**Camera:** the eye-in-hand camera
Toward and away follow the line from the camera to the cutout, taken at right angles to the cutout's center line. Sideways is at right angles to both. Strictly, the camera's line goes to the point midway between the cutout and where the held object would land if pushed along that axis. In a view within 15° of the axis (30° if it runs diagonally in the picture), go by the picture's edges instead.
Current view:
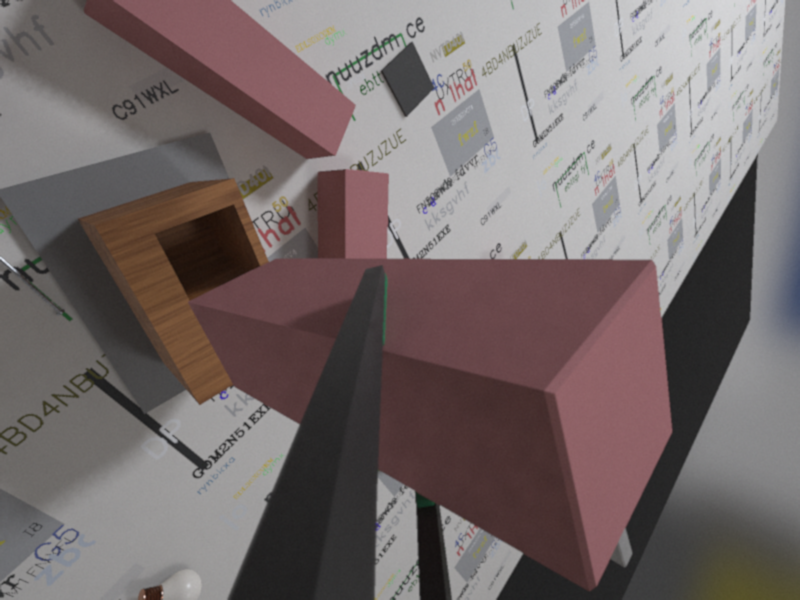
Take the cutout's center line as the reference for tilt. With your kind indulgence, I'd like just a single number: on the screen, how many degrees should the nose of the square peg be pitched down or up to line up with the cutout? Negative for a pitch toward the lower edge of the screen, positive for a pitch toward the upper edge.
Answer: +6°
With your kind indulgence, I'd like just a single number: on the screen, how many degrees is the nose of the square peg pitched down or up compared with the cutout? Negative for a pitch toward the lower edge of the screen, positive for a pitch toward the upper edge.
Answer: -6°
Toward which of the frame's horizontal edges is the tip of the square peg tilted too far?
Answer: Toward the bottom edge
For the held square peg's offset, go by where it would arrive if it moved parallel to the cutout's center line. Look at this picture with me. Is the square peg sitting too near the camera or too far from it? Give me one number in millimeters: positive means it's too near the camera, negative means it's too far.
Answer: -8 mm
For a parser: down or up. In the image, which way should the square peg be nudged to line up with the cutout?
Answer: up
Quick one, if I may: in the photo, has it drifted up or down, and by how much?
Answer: Down, 20 mm
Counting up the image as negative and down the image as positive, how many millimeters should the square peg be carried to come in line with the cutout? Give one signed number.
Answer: -20 mm
